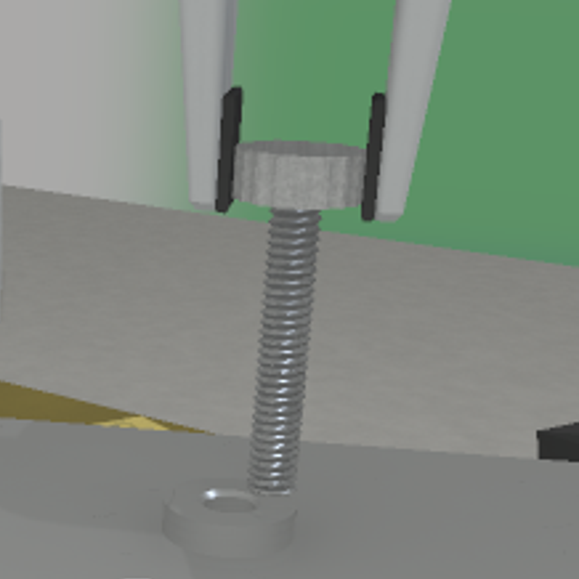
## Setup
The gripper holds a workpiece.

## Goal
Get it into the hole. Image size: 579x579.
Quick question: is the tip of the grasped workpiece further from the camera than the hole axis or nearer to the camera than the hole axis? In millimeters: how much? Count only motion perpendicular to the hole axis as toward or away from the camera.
Further, 7 mm
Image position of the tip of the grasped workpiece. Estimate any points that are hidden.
(271, 488)
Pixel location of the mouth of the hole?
(229, 501)
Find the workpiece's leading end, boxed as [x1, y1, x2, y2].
[247, 479, 295, 496]
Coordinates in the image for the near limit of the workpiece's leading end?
(270, 496)
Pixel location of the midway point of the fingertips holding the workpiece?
(295, 210)
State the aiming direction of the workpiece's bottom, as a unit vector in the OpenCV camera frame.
[-0.03, 0.92, 0.38]
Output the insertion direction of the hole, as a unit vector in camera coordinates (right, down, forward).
[-0.03, 0.92, 0.38]
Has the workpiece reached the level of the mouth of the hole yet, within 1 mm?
Yes
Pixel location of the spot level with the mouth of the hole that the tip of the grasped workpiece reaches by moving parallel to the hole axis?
(271, 488)
